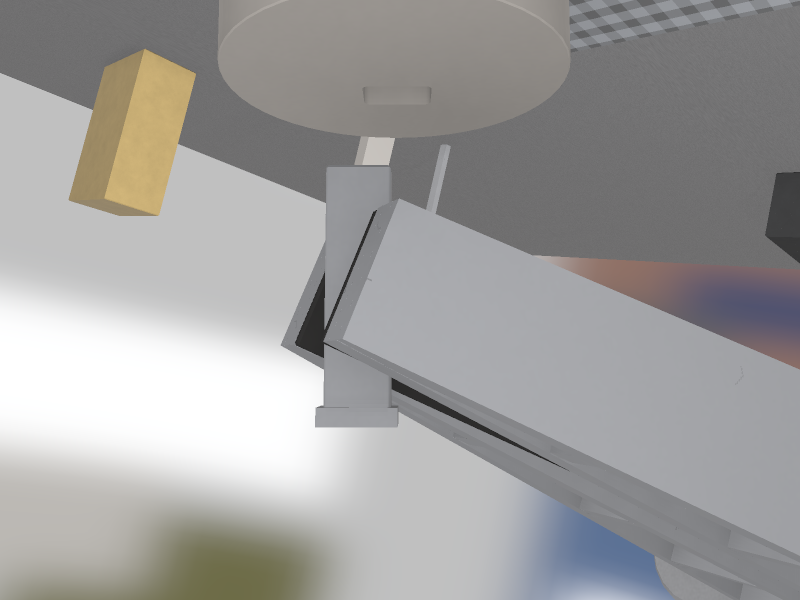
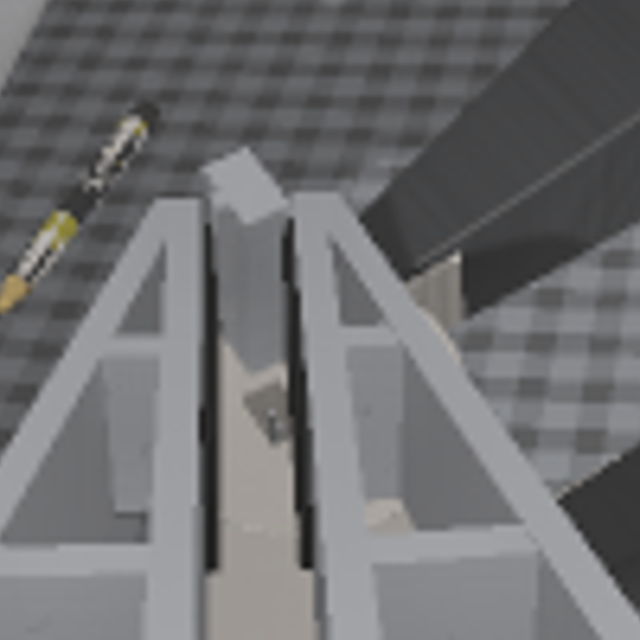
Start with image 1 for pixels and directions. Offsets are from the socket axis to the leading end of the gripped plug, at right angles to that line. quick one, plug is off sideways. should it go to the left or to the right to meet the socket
to the right
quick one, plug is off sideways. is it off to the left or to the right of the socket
to the left
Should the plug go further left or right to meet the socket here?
right
